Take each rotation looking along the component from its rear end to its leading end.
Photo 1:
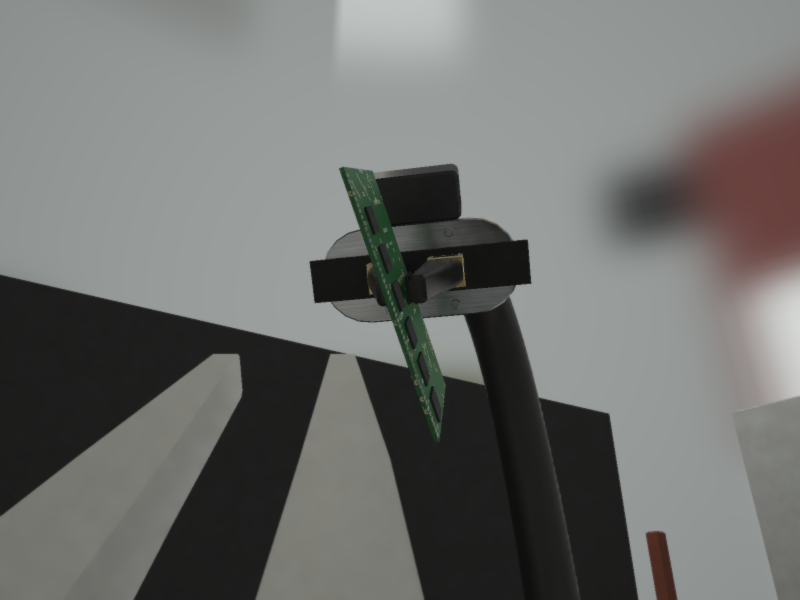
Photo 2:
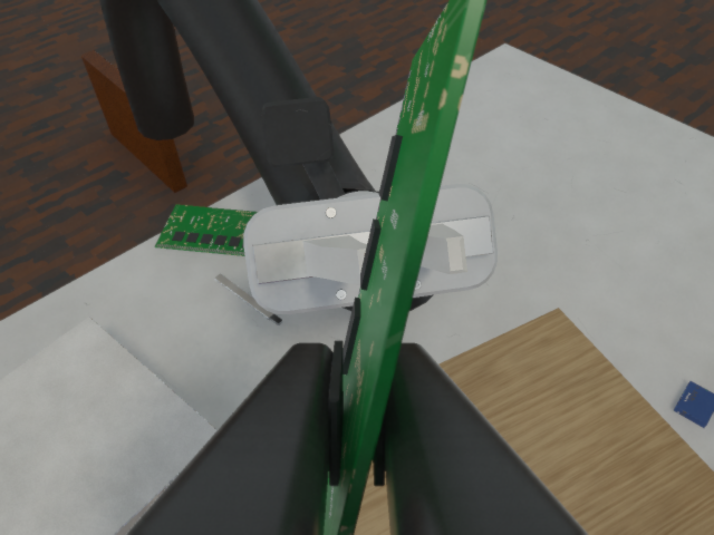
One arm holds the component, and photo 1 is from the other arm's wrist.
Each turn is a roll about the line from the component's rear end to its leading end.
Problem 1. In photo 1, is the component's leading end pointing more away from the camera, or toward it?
Toward
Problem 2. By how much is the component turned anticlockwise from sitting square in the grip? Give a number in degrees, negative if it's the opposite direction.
-12.6
